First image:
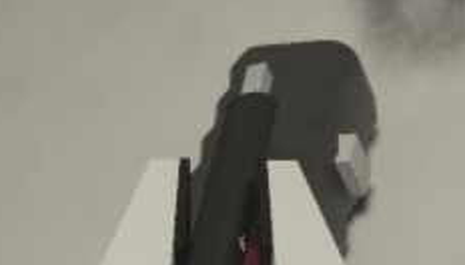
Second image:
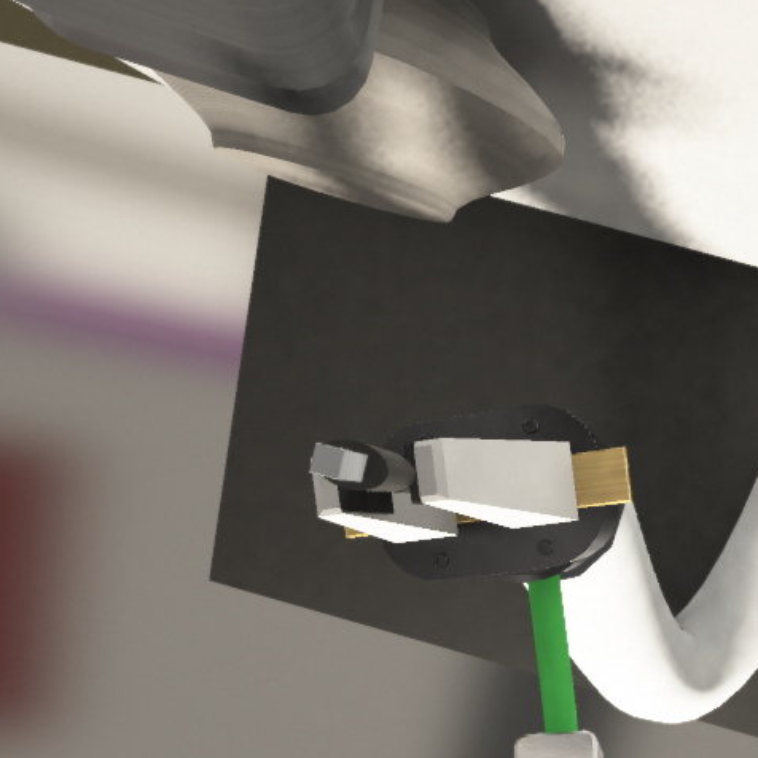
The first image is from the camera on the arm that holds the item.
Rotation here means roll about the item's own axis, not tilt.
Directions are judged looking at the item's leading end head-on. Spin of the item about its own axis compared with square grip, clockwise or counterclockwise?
clockwise
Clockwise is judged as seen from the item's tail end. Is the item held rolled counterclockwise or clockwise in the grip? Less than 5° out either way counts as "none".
counterclockwise
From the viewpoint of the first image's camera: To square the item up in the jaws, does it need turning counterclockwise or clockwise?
clockwise
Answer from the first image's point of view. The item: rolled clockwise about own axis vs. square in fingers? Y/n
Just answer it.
no
